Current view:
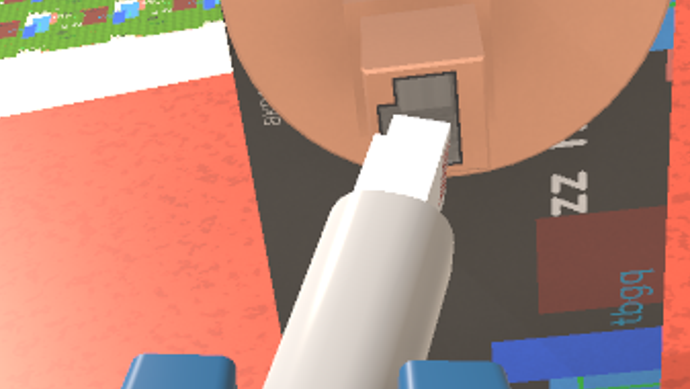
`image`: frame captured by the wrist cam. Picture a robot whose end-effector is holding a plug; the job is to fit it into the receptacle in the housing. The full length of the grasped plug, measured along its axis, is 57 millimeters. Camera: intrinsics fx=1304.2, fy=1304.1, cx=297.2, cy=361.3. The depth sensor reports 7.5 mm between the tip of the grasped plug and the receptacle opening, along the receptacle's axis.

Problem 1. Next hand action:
Swing the plug's tail end 16 degrees right and 9 degrees towards the camera, pivoting on its tip. Twist it 9 degrees counterclockwise, as seen from its tail end. Shift the plug 1.3 mm right. Then slide it straight in.
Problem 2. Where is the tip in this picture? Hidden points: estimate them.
(420, 156)
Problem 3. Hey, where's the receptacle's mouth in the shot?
(428, 121)
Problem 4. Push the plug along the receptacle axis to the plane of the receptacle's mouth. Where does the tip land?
(417, 126)
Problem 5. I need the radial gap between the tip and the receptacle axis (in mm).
1.4 mm
